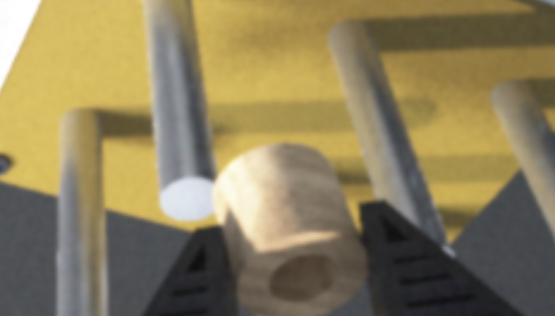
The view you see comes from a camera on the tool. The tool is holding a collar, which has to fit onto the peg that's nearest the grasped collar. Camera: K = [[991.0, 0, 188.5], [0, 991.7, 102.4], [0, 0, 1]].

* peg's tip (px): (191, 199)
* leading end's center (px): (273, 187)
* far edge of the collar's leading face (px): (278, 228)
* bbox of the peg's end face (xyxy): [160, 177, 221, 220]
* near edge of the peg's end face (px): (186, 178)
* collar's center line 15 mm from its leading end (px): (299, 266)
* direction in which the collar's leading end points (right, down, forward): [-0.17, -0.64, 0.75]
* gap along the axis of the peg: 1.4 mm
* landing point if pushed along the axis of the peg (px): (272, 180)

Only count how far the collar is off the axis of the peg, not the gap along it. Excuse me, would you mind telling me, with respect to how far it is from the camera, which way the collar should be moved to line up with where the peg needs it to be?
Farther from the camera

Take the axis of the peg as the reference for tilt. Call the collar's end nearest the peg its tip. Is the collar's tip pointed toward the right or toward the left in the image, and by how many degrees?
Toward the left, 5°

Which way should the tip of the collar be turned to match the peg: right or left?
Right
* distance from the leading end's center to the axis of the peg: 12.3 mm
